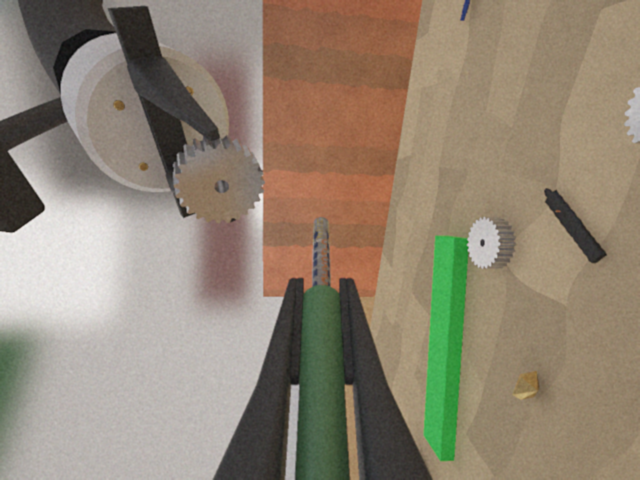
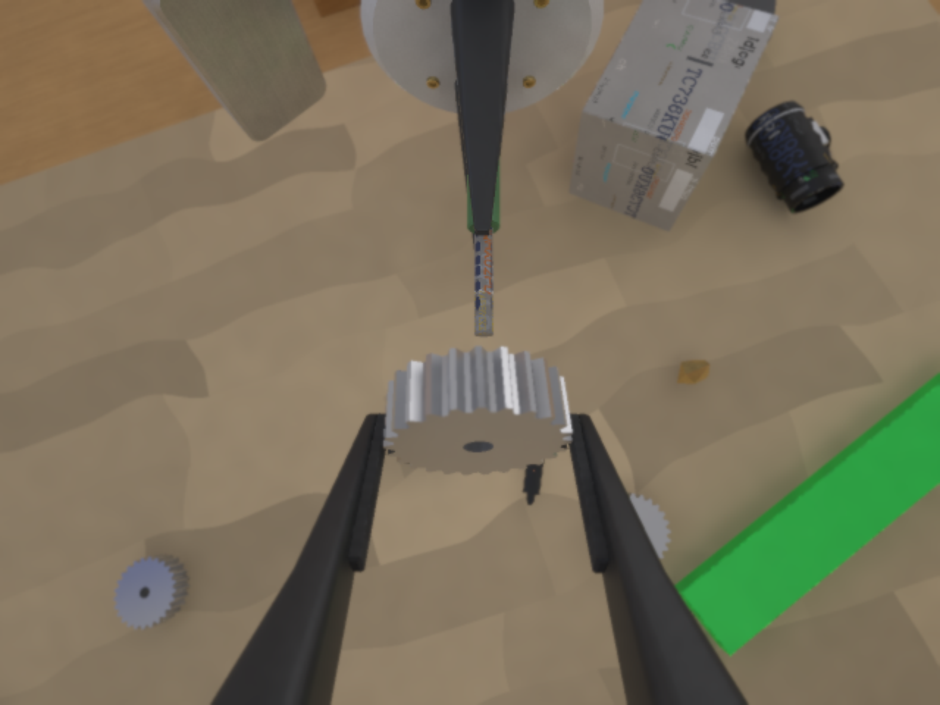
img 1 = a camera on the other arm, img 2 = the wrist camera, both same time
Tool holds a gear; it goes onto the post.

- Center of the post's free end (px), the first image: (321, 223)
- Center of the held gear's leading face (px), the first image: (221, 186)
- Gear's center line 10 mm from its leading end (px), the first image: (218, 176)
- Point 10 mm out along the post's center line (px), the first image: (321, 207)
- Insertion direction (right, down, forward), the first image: [0.00, 0.66, -0.75]
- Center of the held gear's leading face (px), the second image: (475, 392)
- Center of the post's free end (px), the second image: (483, 334)
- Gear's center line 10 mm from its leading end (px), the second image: (477, 438)
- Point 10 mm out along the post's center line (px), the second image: (484, 367)
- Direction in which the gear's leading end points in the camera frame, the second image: [-0.04, -0.85, 0.52]
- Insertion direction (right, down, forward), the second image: [0.00, -0.98, 0.18]
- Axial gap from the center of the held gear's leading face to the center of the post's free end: 21.5 mm
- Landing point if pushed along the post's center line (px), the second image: (475, 293)
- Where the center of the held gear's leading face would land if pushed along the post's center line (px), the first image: (208, 217)

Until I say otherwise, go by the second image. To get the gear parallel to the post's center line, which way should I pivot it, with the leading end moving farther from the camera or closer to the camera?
Closer

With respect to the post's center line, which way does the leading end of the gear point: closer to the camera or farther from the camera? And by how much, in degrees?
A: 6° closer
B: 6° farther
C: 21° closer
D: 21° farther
D

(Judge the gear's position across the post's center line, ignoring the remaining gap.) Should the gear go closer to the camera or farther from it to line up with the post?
Farther

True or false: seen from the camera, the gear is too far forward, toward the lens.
True

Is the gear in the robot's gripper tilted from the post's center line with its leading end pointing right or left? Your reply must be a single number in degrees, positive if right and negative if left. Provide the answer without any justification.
-3

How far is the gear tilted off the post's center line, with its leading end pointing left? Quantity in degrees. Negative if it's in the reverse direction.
3

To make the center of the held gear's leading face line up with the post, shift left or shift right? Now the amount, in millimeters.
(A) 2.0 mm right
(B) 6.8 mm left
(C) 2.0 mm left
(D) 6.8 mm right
A

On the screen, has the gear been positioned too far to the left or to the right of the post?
It has been positioned too far to the left.

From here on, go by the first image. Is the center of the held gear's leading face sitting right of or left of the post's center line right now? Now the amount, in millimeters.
Left, 40.8 mm

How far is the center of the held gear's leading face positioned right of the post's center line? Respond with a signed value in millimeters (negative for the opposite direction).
-40.8
